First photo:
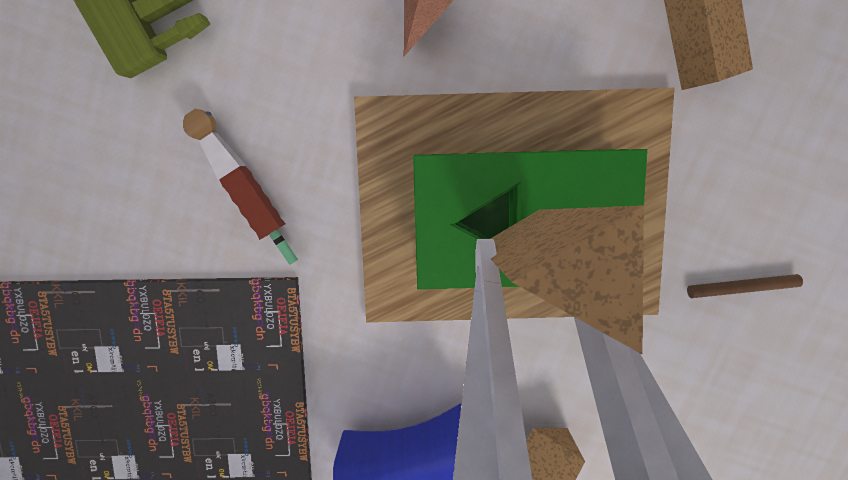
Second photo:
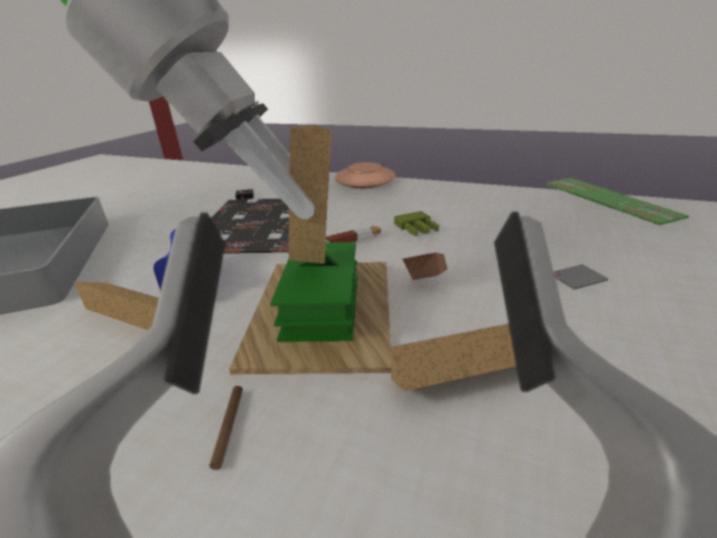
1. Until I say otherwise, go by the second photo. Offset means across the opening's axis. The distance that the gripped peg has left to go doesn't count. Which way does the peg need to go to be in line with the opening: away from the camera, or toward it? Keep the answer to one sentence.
It needs to go away from the camera.

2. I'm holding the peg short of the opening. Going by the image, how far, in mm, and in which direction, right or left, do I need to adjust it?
7.6 mm, right

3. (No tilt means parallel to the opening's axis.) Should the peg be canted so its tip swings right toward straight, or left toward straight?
Right

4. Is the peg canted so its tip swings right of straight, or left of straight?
Left
